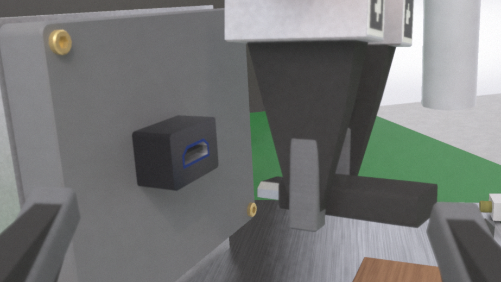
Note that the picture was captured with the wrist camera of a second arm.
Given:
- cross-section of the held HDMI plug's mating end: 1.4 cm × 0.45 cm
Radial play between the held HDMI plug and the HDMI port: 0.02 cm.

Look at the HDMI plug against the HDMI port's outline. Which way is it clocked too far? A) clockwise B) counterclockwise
A
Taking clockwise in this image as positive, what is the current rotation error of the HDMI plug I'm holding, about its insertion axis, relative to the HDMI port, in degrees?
+7°
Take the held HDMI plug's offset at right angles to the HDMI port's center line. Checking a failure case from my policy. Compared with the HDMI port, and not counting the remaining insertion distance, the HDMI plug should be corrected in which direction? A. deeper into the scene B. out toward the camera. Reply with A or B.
B
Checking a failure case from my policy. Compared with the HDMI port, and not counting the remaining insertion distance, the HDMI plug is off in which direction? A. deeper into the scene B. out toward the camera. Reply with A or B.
A
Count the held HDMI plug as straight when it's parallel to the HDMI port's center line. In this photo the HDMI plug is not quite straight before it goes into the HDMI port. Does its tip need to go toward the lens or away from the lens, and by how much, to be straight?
Toward the lens, 6°
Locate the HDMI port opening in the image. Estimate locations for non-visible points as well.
(196, 152)
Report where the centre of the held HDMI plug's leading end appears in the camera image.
(268, 185)
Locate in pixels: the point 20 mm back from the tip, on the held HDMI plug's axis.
(326, 192)
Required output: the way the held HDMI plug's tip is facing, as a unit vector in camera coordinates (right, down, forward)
[-0.84, -0.06, 0.55]
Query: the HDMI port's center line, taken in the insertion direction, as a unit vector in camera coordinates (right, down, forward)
[-0.89, -0.06, 0.46]
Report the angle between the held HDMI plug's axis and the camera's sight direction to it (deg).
60
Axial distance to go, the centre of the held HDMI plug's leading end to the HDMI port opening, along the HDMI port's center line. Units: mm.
26.1 mm
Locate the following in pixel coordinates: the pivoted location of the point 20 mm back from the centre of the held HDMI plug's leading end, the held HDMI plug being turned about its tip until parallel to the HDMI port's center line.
(329, 192)
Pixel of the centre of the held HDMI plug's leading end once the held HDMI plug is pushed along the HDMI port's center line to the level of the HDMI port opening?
(198, 177)
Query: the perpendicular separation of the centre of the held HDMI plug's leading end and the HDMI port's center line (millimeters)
9.0
